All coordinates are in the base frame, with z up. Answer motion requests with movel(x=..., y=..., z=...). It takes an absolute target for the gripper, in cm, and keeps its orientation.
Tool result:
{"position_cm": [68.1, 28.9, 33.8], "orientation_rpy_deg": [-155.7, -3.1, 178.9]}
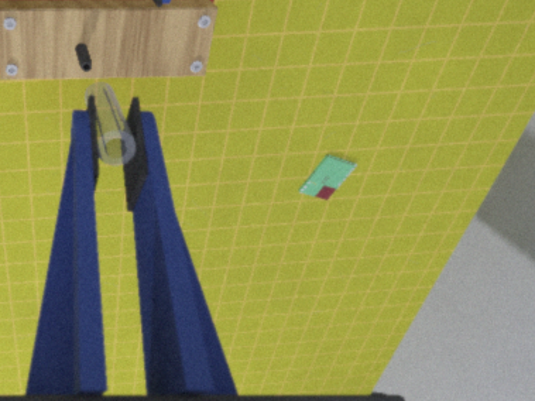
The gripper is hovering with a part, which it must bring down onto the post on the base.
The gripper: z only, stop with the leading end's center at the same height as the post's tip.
movel(x=68.1, y=28.9, z=31.1)

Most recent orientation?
[-155.7, -3.1, 178.9]

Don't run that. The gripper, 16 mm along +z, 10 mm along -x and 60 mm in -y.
movel(x=67.1, y=22.9, z=35.4)
